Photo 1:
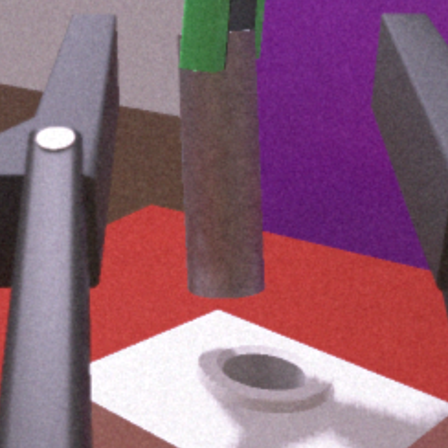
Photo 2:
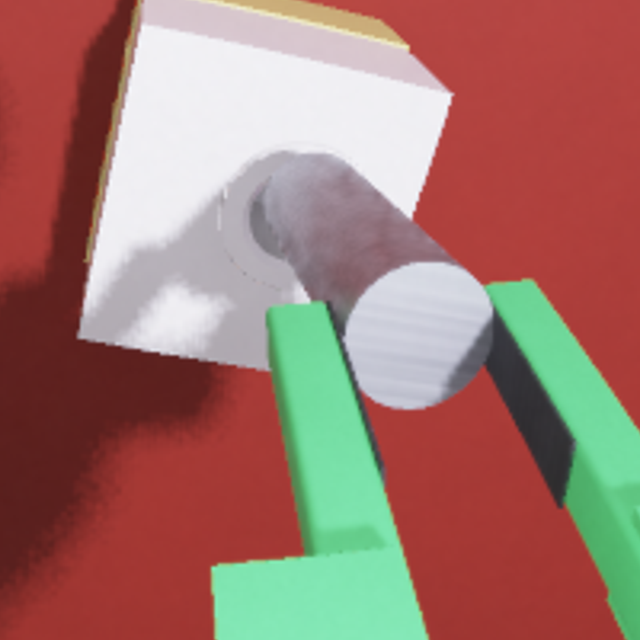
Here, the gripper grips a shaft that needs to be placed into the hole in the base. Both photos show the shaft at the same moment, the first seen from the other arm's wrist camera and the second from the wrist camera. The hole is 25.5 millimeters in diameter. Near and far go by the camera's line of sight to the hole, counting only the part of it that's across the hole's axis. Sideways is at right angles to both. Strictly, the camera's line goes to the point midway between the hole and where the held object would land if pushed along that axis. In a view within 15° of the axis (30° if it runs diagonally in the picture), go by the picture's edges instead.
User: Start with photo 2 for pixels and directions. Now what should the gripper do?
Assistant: Swing the shaft's tail end 5° left and 8° away from the camera, pivoting on its tip. Move the shaft 5.1 mm left and 13.9 mm away from the camera. Then guide it straight in.
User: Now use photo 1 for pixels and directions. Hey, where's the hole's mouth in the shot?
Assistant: (264, 366)
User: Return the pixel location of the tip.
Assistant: (226, 287)
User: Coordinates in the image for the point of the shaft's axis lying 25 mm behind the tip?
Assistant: (222, 207)
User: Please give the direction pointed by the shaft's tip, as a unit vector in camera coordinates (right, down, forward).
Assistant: [0.04, 1.00, 0.05]
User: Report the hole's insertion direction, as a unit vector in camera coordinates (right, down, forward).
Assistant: [-0.07, 0.98, 0.16]
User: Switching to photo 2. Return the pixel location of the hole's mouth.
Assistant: (299, 221)
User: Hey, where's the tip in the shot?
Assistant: (314, 202)
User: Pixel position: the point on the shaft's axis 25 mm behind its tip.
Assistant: (339, 233)
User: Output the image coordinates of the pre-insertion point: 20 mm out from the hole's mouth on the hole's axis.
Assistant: (311, 256)
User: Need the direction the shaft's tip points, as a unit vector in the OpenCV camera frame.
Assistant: [-0.05, -0.31, 0.95]
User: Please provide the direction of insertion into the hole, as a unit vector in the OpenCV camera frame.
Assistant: [-0.01, -0.45, 0.89]
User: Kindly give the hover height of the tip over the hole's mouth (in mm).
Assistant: 21.5
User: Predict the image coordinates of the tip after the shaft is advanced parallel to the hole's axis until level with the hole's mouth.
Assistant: (300, 167)
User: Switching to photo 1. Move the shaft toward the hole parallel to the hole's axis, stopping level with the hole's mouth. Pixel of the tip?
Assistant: (220, 353)
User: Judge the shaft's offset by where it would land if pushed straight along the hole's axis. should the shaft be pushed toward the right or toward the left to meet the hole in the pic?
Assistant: toward the right
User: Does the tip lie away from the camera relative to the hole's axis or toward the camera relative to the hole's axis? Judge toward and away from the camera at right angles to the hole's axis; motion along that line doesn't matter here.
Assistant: Away
